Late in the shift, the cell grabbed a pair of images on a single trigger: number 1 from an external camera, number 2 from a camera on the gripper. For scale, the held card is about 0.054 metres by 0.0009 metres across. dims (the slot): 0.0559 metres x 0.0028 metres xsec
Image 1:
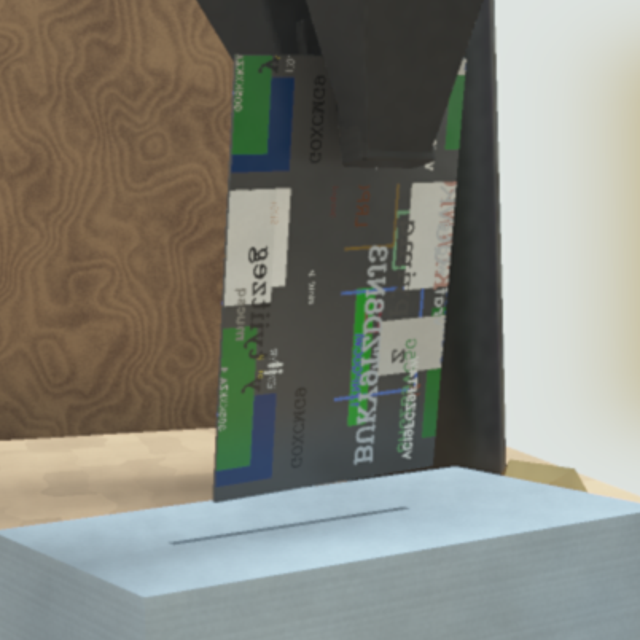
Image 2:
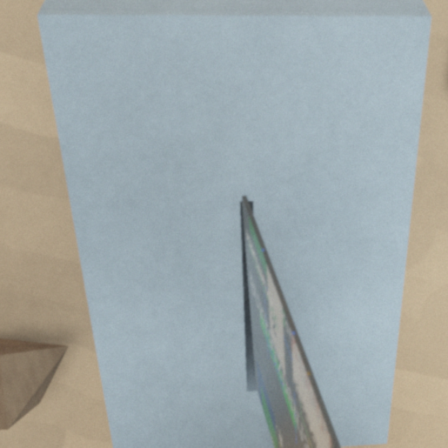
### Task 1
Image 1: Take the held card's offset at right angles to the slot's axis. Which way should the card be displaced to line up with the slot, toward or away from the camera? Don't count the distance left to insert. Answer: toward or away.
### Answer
toward
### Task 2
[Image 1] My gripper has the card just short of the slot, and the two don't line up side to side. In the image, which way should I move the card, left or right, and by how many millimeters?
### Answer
Left, 6.9 mm
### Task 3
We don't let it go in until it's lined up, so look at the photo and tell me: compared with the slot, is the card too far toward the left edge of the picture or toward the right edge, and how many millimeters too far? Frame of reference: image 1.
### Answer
Toward the right edge, 6.9 mm
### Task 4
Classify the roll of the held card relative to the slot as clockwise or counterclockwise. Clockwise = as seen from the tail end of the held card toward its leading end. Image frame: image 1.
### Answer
counterclockwise
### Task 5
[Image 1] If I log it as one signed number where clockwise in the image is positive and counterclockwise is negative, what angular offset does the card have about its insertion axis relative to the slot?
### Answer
-2°
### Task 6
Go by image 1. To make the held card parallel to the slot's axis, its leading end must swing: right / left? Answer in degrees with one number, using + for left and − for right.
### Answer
-5
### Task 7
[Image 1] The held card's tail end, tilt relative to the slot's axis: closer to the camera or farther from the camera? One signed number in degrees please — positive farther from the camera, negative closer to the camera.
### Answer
-10
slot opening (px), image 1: [294, 524]
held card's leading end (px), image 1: [327, 483]
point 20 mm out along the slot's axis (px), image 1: [291, 425]
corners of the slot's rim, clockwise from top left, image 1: [167, 542], [403, 506], [411, 508], [173, 545]
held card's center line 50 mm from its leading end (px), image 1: [343, 241]
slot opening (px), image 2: [249, 304]
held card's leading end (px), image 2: [251, 299]
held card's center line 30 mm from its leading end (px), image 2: [285, 403]
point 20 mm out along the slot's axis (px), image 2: [251, 367]
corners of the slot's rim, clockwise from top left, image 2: [239, 201], [253, 200], [258, 390], [246, 391]
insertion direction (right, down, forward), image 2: [-0.13, -0.57, 0.81]
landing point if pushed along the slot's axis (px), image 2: [250, 276]
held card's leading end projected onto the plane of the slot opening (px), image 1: [328, 520]
